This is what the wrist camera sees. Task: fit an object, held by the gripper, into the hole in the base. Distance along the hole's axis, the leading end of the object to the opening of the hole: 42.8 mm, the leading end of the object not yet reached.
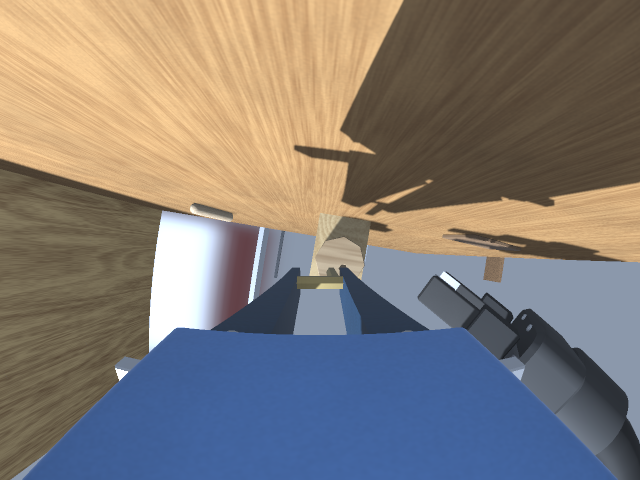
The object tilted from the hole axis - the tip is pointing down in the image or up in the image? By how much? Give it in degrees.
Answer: Up, 1 degree

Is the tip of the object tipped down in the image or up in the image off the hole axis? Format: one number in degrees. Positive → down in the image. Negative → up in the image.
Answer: -1

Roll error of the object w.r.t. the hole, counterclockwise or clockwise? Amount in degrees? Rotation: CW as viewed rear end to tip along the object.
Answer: Unclear from this view: somewhere between 3 degrees clockwise and 26 degrees counterclockwise. A closer look or another angle would help.

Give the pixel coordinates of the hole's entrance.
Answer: [343, 268]

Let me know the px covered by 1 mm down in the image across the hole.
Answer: 1.2

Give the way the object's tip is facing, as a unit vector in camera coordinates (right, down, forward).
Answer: [0.00, 0.02, 1.00]

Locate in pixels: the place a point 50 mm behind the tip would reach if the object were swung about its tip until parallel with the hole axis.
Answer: [335, 280]

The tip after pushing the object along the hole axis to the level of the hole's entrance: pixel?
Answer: [329, 267]
